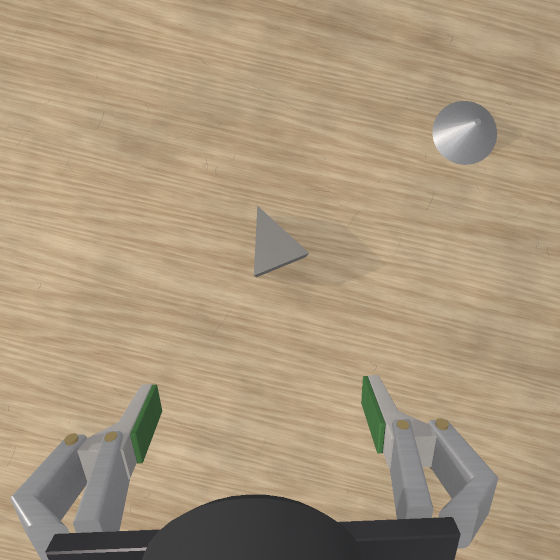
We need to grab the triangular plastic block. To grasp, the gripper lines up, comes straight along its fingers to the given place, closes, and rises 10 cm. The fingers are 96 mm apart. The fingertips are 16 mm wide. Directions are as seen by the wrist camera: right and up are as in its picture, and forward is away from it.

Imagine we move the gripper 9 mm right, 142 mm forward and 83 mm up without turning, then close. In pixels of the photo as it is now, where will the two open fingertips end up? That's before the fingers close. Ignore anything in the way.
[224, 248] and [336, 244]

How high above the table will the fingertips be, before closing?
15 mm

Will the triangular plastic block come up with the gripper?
Yes

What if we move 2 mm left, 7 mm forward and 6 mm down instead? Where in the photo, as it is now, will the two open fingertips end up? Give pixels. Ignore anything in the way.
[161, 404] and [354, 396]

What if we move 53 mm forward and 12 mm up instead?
[187, 350] and [342, 344]

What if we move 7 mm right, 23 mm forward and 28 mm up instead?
[186, 332] and [364, 325]

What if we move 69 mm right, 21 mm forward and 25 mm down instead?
[302, 432] and [481, 425]
